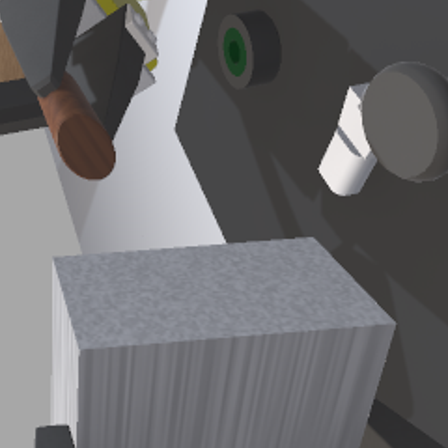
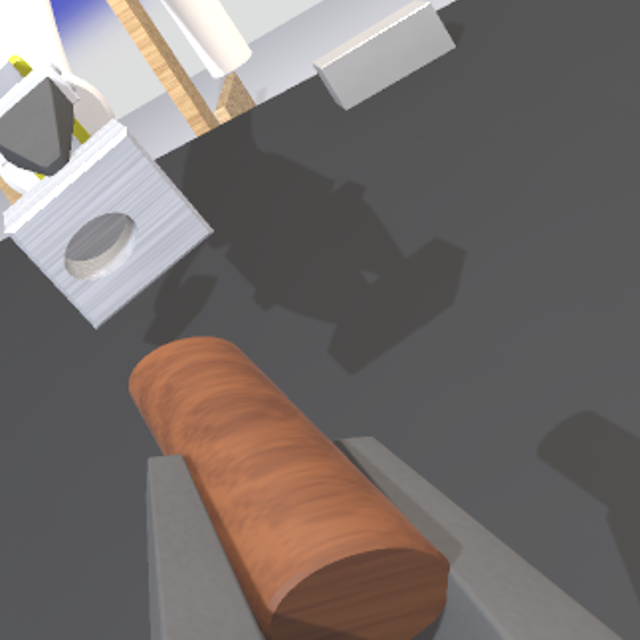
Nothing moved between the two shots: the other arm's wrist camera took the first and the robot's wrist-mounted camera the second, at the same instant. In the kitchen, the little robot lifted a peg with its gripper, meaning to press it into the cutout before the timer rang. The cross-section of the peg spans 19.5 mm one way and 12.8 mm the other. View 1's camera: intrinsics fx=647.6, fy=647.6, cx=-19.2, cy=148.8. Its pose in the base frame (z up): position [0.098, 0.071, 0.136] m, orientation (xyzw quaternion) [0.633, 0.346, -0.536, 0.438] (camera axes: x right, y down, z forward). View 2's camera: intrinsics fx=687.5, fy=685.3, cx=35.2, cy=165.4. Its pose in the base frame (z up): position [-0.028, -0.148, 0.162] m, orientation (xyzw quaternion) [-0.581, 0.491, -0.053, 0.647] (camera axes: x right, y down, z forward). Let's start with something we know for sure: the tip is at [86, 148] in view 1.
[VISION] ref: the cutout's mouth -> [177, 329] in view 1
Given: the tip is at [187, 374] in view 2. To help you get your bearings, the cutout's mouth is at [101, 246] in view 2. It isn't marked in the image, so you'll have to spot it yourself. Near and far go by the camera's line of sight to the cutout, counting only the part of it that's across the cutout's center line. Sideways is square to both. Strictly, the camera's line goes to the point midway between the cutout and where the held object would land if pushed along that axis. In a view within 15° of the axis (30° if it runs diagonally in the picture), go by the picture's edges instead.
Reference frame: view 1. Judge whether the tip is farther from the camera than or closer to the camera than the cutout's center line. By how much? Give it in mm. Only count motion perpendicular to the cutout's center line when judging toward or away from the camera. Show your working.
View 1: tip at [86, 148], cutout at [177, 329]
View 2: tip at [187, 374], cutout at [101, 246]
Let g be the gap along the axis, d the offset away from view 1's camera, and s the offset to the right in view 1
s ≈ -0.2 mm
In view 1 it looks 46.2 mm out along the axis: 0.71 g - 0.7 d = 46.2
In view 2 it looks 2.5 mm across the axis (right is positive): 0.98 d - 0.21 s = 2.5
Solving: g = 67.5 mm, d = 2.5 mm
Final answer: 2.5 mm farther
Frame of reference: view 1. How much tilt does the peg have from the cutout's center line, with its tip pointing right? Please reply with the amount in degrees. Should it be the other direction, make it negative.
0
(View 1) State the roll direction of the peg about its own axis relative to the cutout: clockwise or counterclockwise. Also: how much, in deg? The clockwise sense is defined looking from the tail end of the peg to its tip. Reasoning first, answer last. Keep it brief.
Across its tip, its midline runs from [65, 161] to [106, 135]
Matched to the cutout, that would run from [62, 150] to [110, 147]
So it's rolled about 32° clockwise
Final answer: 32° clockwise
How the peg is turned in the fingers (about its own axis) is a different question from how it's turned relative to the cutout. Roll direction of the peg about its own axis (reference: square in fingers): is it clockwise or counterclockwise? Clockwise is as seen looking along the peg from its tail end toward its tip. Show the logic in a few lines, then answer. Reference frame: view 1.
Across its tip, its midline runs from [65, 161] to [106, 135]
Square in the fingers, that would run from [67, 163] to [105, 133]
So it's rolled about 6° counterclockwise
Final answer: Counterclockwise
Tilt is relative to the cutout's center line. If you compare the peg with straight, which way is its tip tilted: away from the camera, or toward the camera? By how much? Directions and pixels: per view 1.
Toward the camera, 4 degrees
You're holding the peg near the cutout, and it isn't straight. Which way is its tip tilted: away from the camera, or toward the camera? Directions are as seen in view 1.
toward
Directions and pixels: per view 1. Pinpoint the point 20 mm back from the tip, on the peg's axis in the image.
[72, 121]
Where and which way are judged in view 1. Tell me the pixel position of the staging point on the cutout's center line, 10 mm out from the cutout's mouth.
[156, 287]
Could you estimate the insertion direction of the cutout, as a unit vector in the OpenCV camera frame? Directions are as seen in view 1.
[0.07, 0.43, -0.90]
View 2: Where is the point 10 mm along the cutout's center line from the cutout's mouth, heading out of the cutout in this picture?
[108, 259]
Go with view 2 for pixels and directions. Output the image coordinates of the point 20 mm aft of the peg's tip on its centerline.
[242, 447]
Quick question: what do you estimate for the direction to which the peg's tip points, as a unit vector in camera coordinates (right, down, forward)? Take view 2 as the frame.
[-0.14, -0.18, 0.97]
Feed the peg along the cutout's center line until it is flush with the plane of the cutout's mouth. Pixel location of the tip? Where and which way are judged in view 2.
[110, 243]
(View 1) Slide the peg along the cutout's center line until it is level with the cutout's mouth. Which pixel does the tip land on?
[181, 341]
